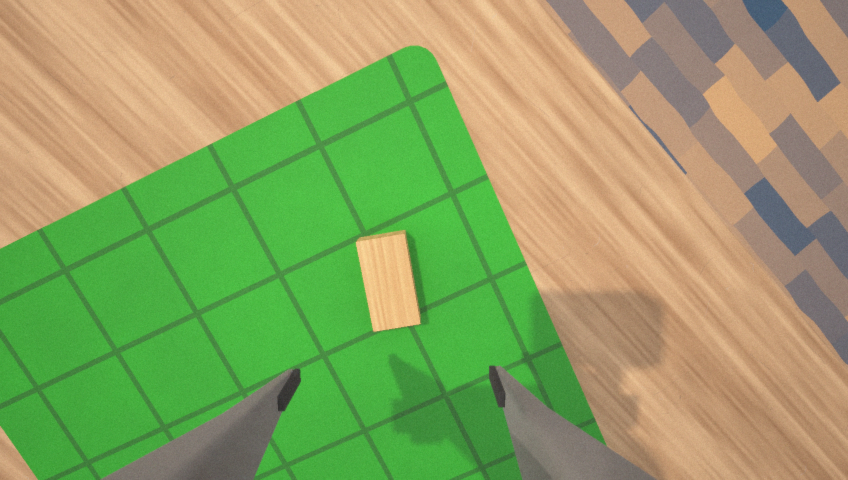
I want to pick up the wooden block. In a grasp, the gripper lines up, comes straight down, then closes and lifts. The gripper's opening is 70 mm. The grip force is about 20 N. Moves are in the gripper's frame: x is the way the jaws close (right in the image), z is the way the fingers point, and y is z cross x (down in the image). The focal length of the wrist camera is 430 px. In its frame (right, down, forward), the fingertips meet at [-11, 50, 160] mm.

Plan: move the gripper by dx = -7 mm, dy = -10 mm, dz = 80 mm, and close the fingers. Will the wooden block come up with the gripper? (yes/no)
yes

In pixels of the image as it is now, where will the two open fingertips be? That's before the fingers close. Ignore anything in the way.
[326, 289] and [452, 288]

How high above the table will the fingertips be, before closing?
6 mm
